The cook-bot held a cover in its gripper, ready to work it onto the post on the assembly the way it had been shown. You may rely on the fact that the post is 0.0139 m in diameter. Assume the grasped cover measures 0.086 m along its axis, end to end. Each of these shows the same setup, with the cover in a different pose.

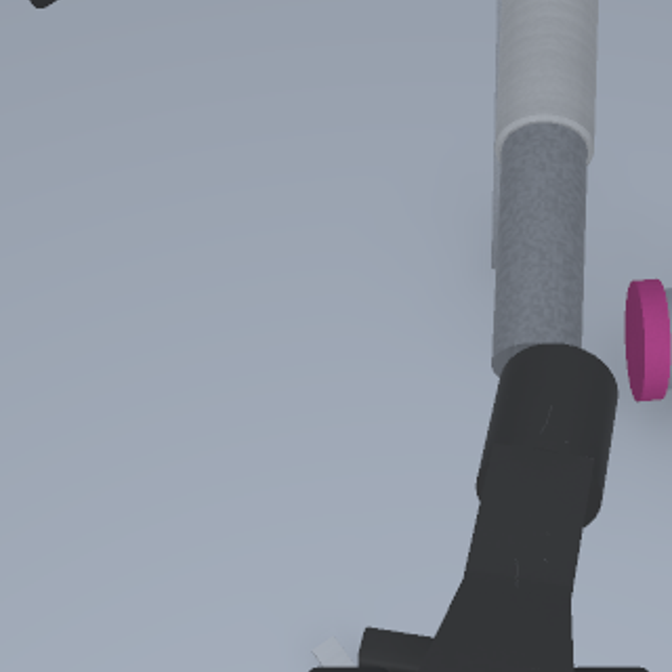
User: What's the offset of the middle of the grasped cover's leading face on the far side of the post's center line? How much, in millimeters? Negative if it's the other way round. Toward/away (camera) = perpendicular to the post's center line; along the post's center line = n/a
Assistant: 0

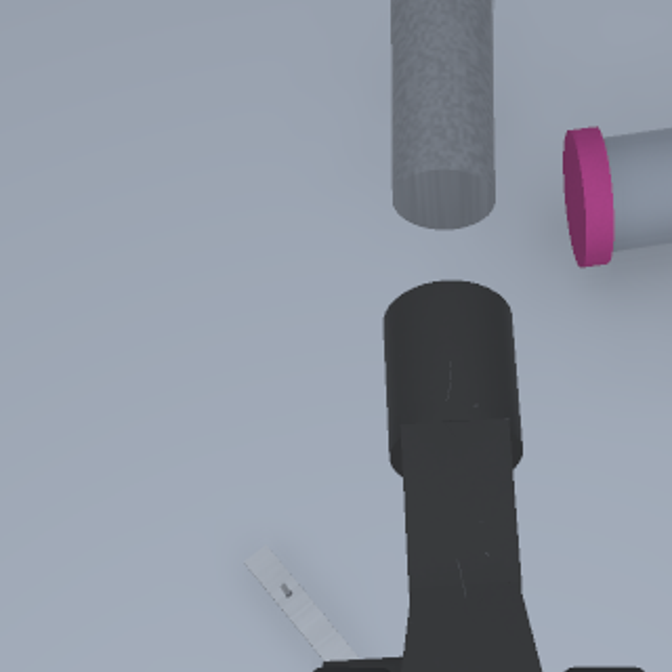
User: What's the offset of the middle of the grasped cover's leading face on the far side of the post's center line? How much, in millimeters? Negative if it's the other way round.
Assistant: +12
